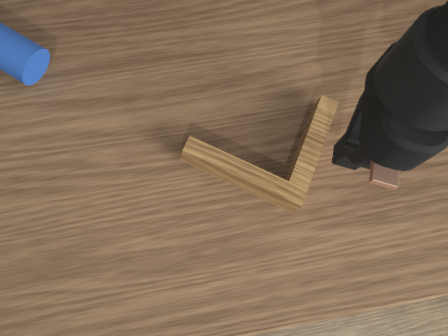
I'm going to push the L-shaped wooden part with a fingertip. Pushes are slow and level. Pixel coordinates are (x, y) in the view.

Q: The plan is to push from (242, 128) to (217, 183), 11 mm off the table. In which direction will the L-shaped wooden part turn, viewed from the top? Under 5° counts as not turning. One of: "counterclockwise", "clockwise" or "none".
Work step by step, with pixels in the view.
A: In the view, it goes mostly down.
The center of mass is at (274, 160).
The push's line passes left of the center of mass.
Pushing down, left of the center of mass, turns it counterclockwise.
Answer: counterclockwise
